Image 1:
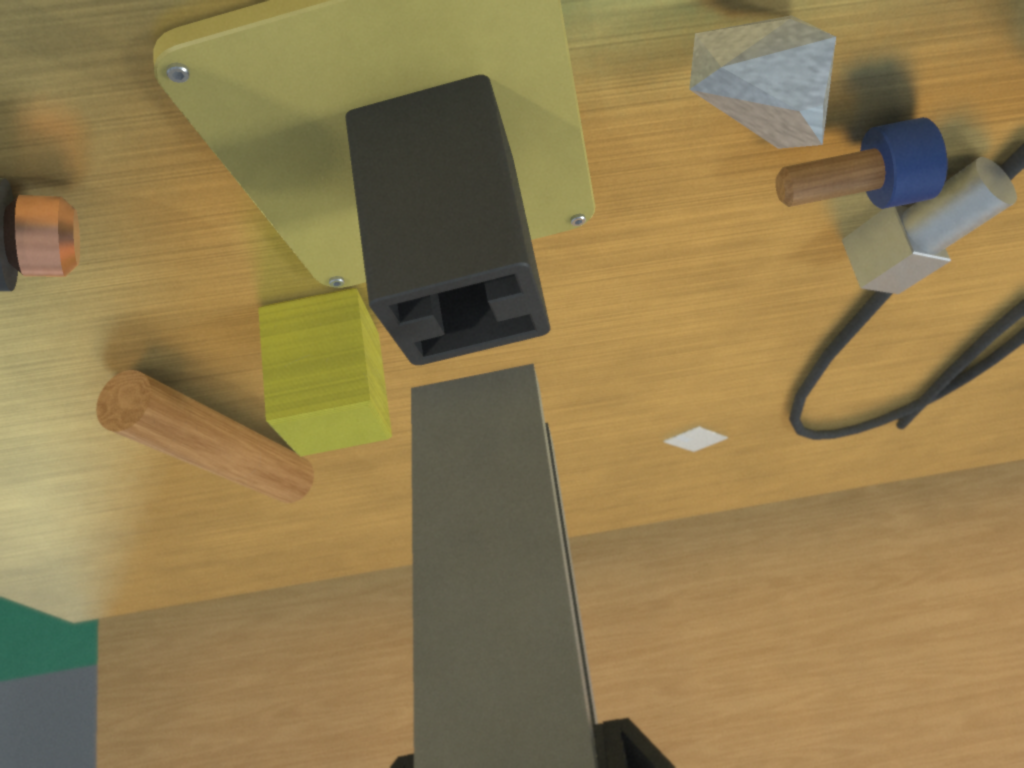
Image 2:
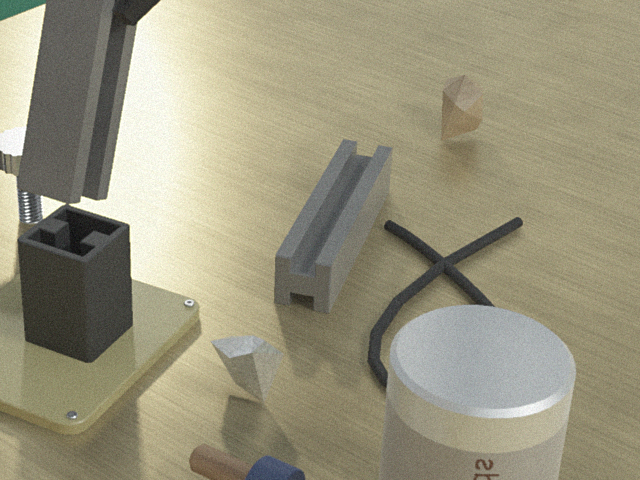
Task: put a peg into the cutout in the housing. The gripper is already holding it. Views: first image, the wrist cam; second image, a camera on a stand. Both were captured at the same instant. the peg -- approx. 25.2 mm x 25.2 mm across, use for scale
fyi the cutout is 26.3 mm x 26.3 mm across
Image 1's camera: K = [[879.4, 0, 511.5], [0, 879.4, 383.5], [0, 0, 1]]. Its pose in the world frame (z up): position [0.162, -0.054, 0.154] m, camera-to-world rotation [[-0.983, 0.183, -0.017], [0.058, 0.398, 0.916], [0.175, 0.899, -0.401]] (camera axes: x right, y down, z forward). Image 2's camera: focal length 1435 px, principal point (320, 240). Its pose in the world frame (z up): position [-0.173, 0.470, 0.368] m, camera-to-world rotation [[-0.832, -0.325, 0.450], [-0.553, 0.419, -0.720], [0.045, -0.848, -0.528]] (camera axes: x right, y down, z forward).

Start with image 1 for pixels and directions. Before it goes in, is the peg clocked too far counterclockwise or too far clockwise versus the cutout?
clockwise
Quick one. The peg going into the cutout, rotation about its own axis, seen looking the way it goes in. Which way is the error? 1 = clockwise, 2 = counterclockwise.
1
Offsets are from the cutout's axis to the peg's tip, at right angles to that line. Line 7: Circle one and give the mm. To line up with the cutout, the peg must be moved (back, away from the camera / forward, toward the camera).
Forward, toward the camera, 6.0 mm
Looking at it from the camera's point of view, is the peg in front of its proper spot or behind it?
behind
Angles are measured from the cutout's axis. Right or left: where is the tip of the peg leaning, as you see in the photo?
right
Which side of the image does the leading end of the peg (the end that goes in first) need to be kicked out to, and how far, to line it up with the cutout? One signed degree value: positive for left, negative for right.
4°
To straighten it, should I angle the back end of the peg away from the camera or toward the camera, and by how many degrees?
Away from the camera, 21 degrees
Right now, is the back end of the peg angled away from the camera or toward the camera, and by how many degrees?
Toward the camera, 21 degrees
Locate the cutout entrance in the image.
(465, 319)
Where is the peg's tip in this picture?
(485, 415)
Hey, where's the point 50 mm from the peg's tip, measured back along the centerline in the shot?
(504, 627)
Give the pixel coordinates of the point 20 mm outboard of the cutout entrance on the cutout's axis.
(480, 404)
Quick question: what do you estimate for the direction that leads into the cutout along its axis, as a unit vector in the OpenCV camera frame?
[-0.17, -0.90, 0.40]
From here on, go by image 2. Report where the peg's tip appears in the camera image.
(62, 194)
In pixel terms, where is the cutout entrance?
(74, 231)
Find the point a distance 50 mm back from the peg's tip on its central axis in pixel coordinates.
(83, 67)
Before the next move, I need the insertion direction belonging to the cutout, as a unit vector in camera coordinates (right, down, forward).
[-0.05, 0.85, 0.53]
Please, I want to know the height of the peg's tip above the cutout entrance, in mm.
20.0 mm
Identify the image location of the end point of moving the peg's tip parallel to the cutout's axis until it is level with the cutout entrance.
(64, 238)
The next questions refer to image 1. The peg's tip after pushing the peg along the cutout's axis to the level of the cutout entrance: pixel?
(470, 332)
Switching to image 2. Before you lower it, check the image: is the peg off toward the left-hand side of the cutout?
Yes
